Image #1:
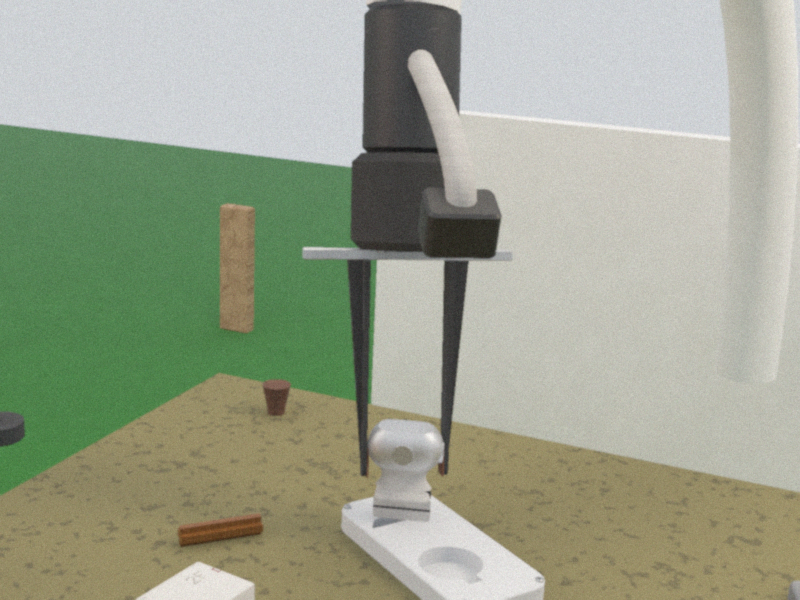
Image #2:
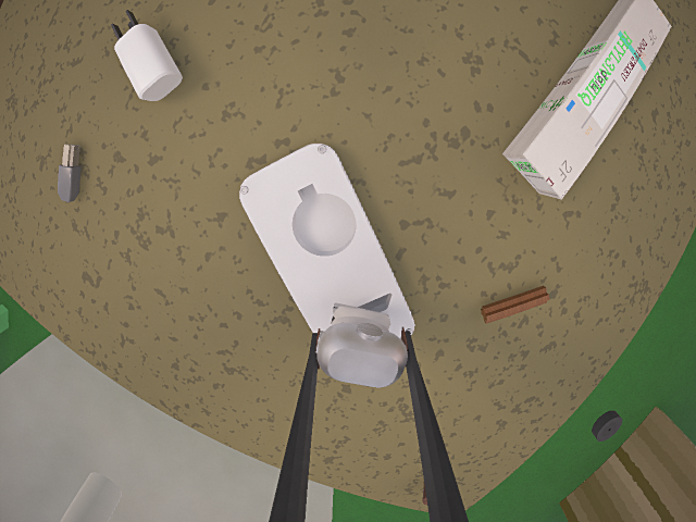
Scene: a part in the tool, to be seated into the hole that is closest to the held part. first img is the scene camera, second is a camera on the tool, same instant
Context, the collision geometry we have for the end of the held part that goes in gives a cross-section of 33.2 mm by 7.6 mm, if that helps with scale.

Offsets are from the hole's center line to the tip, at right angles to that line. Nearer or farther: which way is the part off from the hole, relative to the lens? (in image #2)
Farther

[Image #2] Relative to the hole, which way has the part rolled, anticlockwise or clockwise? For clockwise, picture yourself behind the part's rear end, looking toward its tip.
Clockwise

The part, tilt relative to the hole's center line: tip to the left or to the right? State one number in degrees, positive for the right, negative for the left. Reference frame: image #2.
0
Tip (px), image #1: x=401, y=516
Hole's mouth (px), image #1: x=394, y=518
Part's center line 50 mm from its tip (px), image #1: x=405, y=436
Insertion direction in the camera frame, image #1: [-0.05, 0.96, 0.28]
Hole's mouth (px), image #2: x=367, y=310
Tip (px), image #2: x=360, y=313
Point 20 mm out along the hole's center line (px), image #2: x=368, y=326
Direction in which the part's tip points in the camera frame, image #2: [0.00, -0.29, 0.96]
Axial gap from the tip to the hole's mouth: 0.03 cm
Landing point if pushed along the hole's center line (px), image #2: x=360, y=313
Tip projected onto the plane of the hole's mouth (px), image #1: x=401, y=517
